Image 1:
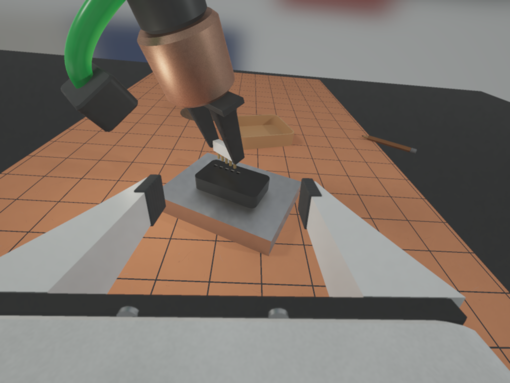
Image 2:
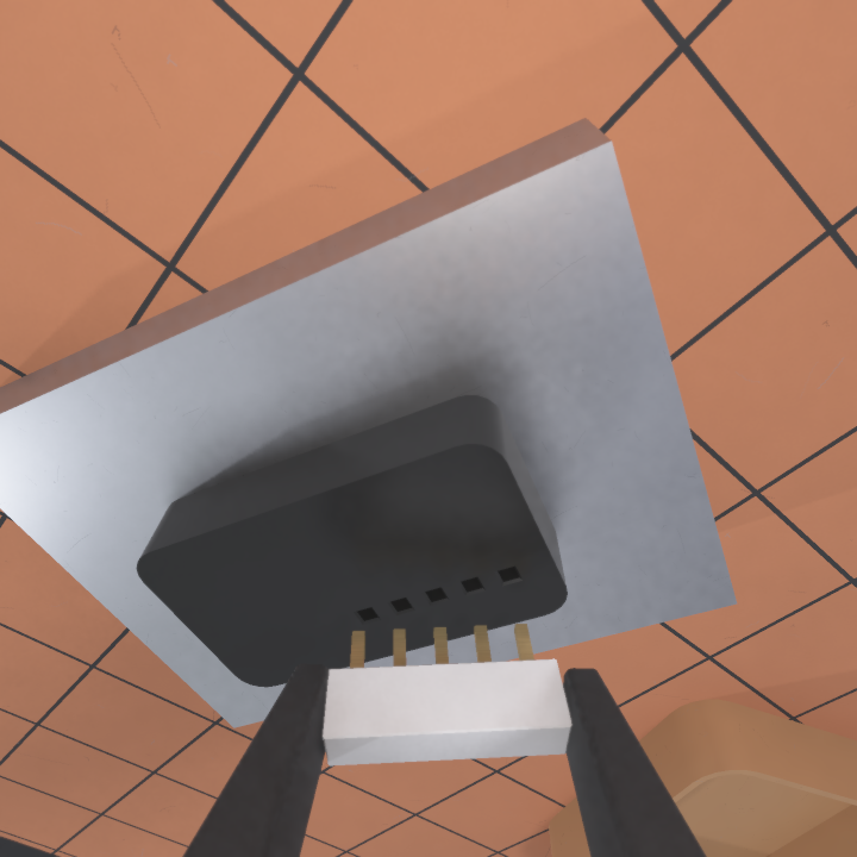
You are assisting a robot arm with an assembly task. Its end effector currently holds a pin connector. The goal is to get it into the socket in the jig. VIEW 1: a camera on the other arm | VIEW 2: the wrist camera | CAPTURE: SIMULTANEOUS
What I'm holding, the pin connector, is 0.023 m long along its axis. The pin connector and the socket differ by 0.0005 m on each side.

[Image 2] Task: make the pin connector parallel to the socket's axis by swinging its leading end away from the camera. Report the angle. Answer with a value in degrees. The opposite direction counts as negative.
1

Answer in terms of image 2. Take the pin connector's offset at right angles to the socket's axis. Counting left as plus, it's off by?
-1 mm

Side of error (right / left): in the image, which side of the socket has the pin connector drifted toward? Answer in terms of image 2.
Right

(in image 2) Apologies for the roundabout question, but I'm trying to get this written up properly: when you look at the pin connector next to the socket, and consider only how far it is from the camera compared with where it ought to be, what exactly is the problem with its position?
It's too far from the camera

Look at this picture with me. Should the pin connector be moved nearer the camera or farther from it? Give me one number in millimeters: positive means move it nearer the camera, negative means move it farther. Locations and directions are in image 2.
+1 mm

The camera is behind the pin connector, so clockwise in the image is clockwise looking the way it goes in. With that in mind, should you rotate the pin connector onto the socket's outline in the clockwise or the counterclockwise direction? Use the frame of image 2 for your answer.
Rotate it in the counterclockwise direction.

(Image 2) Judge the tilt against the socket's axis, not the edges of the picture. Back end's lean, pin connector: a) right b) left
a

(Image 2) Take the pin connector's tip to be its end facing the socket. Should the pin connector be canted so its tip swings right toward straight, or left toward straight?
Right
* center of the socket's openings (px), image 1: (226, 169)
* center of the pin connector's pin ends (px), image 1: (226, 163)
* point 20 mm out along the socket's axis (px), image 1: (226, 154)
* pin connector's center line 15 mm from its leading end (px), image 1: (226, 151)
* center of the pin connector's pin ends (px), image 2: (440, 631)
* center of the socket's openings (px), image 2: (435, 596)
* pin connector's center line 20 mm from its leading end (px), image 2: (446, 728)
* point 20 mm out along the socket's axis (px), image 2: (433, 682)
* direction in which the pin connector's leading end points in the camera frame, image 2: [-0.04, -0.57, 0.82]
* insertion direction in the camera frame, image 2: [0.03, -0.56, 0.83]
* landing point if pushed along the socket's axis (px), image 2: (440, 600)
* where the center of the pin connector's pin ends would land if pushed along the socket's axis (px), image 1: (226, 168)
